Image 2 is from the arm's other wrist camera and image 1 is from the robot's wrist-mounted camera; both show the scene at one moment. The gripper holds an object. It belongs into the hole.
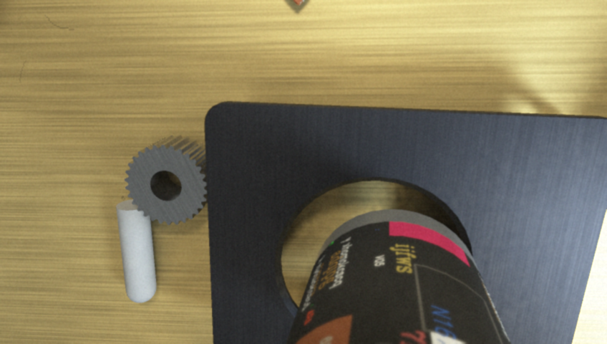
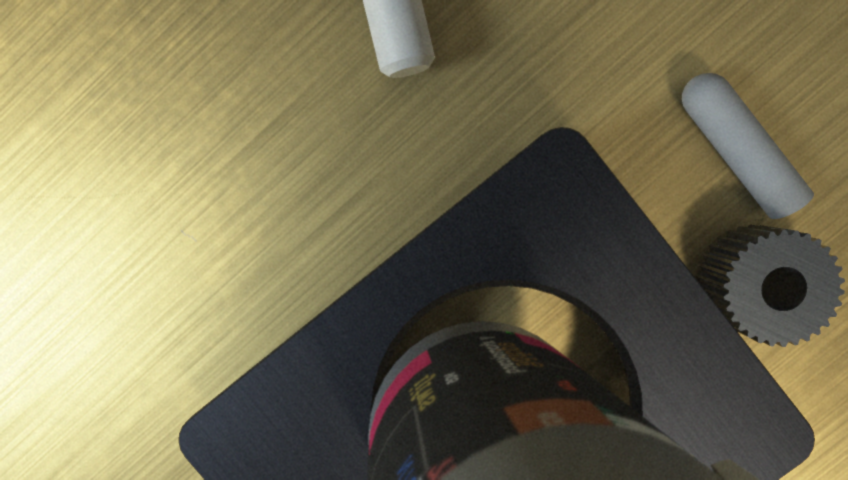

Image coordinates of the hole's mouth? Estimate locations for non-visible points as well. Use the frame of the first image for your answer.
(372, 270)
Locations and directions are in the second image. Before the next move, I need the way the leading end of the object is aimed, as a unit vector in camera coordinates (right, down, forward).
[-0.09, -0.04, 1.00]
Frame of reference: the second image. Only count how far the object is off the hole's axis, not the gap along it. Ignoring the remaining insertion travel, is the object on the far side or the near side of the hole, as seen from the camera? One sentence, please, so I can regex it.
It is on the far side.
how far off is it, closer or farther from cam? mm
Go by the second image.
farther, 1.2 mm
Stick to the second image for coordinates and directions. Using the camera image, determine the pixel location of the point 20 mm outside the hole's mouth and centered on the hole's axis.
(516, 451)
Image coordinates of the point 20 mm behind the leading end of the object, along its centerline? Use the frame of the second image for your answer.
(496, 465)
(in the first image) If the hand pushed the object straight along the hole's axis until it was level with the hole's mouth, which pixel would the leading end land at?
(391, 277)
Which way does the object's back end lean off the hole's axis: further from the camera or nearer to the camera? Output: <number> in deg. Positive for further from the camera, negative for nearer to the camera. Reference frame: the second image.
-1
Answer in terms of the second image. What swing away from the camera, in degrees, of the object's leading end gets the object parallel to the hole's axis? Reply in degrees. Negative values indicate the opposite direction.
-1
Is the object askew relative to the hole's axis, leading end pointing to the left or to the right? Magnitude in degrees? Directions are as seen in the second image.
left, 7°
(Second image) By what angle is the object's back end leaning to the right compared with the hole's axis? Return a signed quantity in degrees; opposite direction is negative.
+7
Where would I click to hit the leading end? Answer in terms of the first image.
(392, 282)
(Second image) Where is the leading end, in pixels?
(479, 429)
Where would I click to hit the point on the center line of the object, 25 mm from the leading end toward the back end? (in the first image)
(394, 328)
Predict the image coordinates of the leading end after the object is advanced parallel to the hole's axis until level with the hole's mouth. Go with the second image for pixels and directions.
(478, 423)
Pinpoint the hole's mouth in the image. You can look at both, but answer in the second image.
(505, 413)
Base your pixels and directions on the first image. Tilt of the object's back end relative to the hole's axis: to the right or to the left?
left
